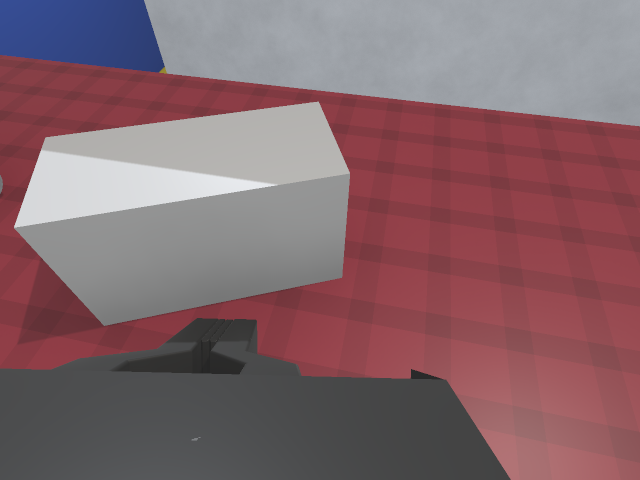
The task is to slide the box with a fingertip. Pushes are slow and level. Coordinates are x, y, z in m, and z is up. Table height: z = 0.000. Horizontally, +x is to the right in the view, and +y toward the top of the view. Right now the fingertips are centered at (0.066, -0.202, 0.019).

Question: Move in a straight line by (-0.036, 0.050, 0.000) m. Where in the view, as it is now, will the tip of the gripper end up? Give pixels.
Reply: (158, 237)

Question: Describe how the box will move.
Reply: It slides, and turns clockwise by about 35° (seen from above).
